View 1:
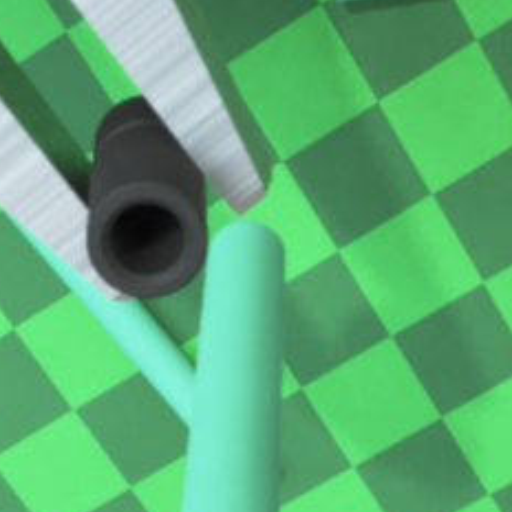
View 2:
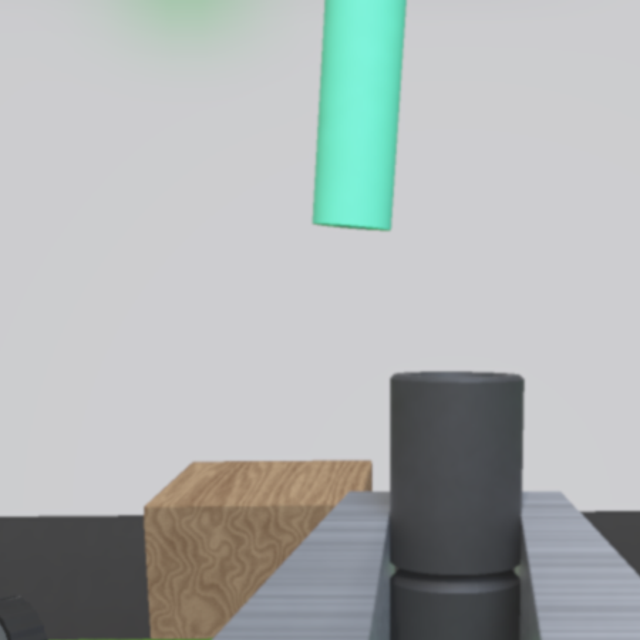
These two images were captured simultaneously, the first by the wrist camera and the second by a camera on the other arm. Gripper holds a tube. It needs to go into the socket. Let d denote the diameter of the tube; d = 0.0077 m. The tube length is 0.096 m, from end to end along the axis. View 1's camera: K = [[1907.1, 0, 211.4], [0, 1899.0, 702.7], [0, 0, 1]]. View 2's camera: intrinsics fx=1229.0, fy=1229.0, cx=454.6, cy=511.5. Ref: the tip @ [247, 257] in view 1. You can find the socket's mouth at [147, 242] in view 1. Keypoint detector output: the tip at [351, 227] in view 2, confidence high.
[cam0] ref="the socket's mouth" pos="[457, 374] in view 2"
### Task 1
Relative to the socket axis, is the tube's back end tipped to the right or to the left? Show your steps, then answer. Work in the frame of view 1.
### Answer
Tip at [247, 257]
30 mm back along its center line: [237, 402]
If it were straight, that would be at [259, 392]
The difference has a component of 22.1 px to the left
At about 11.67 px/mm, that's 22.1 / 11.67 = 1.9 mm
Its back end leans asin(1.9 / 30) = 4° that way, so its tip points to the right
Answer: Left
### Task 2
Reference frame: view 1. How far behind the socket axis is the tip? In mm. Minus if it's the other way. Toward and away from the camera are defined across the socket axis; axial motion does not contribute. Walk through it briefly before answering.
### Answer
View 1: tip at [247, 257], socket at [147, 242]
View 2: tip at [351, 227], socket at [457, 374]
Let g be the gap along the axis, d the offset away from view 1's camera, and s the offset to the right in view 1
s ≈ 10.1 mm
In view 1 it looks 1.1 mm out along the axis: 0.37 g + 0.93 d - 0.06 s = 1.1
In view 2 it looks 14.1 mm out along the axis: 1.0 g + 0.04 d + 0.03 s = 14.1
Solving: g = 13.9 mm, d = -3.7 mm
Answer: -3.7
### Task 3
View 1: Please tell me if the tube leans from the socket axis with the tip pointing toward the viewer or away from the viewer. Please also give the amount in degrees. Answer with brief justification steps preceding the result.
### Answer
If it were straight, the tube would be seen about 22° from end-on
It's seen about 24° from end-on
Its back end leans 24 - 22 = 2° away from the viewer, so its tip points toward the viewer
Answer: Toward, 2 degrees
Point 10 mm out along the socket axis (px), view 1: [146, 280]
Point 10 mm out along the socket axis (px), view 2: [458, 268]
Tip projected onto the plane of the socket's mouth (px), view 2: [352, 371]
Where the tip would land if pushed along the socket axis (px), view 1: [242, 205]
